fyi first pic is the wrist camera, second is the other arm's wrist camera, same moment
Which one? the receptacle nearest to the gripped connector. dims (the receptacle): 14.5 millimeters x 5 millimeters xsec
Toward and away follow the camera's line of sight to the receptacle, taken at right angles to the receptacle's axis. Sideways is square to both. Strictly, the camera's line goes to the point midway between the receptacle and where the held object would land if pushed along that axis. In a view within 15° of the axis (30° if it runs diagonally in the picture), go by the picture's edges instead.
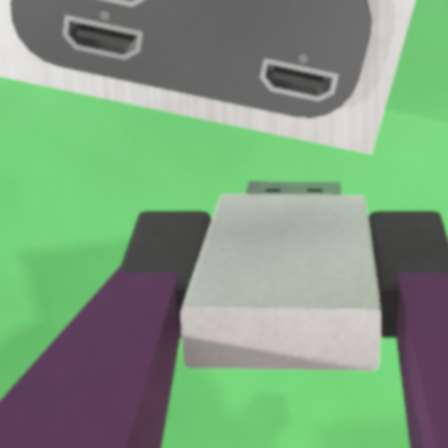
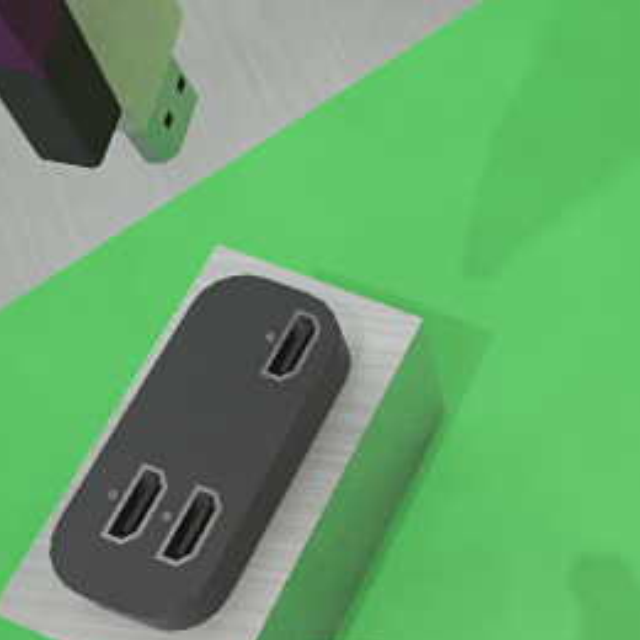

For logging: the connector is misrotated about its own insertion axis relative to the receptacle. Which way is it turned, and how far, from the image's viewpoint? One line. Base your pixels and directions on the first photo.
counterclockwise 13 degrees

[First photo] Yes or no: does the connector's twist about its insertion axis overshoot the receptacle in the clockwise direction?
No

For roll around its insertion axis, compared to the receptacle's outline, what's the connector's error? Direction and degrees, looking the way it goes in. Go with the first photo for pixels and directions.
Counterclockwise 13°

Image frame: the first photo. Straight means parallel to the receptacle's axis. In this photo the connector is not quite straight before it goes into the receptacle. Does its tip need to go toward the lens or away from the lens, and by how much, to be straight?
Toward the lens, 6°

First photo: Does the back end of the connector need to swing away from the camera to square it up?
Yes

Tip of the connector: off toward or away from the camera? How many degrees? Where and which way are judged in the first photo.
Away, 6°

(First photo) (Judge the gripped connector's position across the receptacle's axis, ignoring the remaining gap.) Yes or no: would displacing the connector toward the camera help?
No
